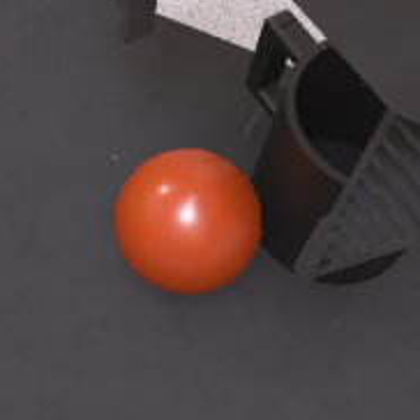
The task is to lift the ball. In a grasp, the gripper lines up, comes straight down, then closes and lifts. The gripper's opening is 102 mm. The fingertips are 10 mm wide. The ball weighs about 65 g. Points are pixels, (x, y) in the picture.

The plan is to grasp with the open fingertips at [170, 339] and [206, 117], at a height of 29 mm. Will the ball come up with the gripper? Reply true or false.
true
